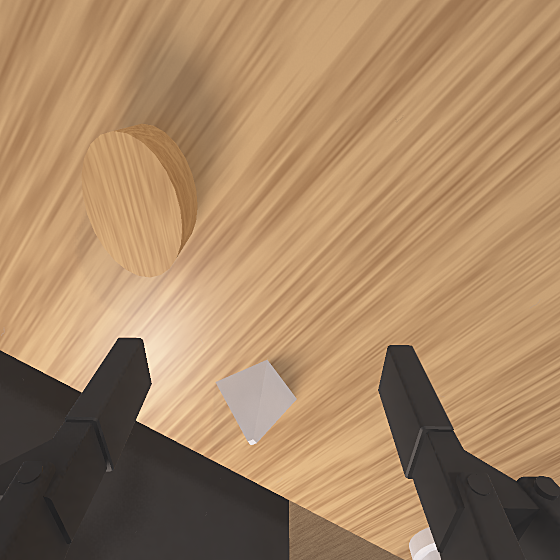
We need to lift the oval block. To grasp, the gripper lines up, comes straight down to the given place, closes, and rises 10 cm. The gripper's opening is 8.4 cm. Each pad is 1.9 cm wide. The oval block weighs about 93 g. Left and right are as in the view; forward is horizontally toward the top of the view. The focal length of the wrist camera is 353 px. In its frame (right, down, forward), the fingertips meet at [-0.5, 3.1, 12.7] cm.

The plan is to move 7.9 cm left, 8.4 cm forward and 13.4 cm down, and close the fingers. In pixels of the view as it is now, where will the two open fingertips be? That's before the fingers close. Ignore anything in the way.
[64, 91] and [209, 96]

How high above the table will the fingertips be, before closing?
0.9 cm

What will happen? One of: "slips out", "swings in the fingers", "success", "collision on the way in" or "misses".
misses
